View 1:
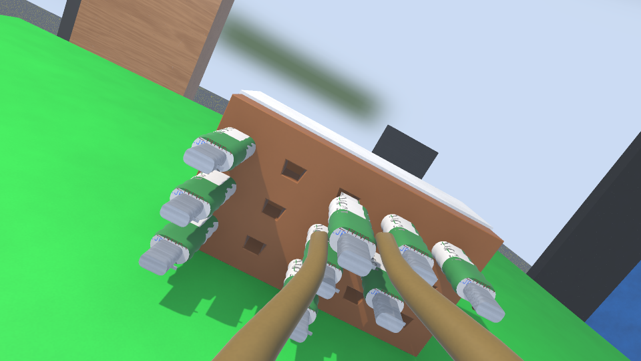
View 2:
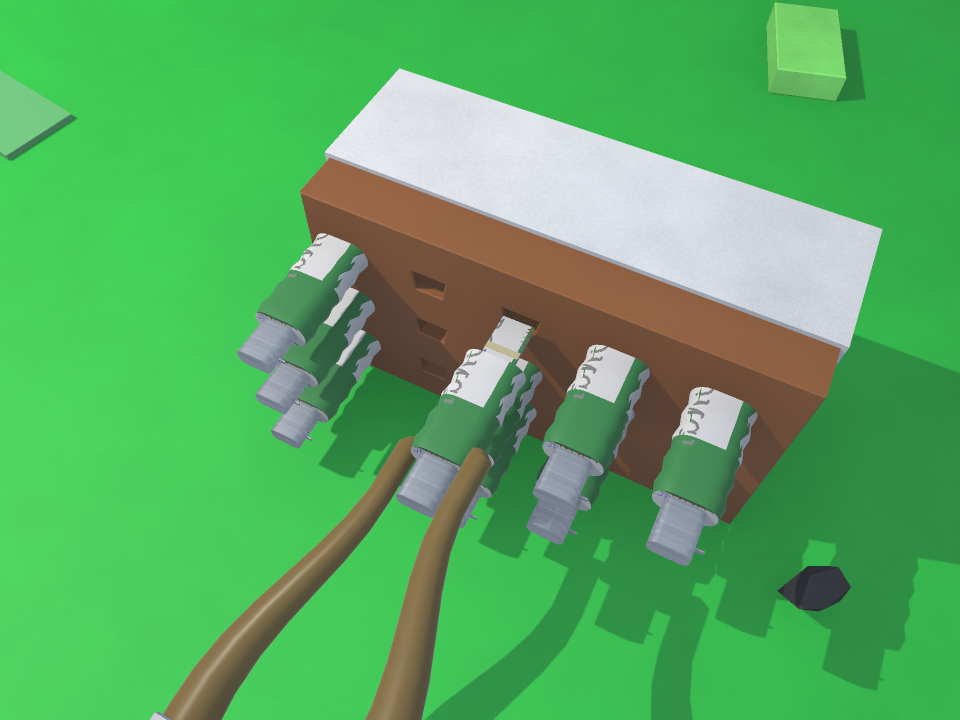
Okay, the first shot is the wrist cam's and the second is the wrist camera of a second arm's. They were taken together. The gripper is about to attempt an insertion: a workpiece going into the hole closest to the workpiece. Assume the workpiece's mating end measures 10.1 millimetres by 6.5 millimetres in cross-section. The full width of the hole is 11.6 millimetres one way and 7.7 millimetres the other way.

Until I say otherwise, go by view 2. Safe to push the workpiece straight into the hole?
Yes. It's lined up and straight, so slide it straight in.
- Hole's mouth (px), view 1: [346, 200]
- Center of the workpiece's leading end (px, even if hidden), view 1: [347, 201]
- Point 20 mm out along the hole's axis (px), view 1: [348, 214]
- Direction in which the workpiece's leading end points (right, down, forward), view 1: [0.04, -0.25, 0.97]
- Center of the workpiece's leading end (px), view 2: [518, 328]
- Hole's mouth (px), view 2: [520, 323]
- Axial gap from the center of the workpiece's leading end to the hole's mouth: 2 mm
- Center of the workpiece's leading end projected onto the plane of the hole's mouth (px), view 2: [521, 323]
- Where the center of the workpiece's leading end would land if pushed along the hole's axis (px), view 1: [347, 200]
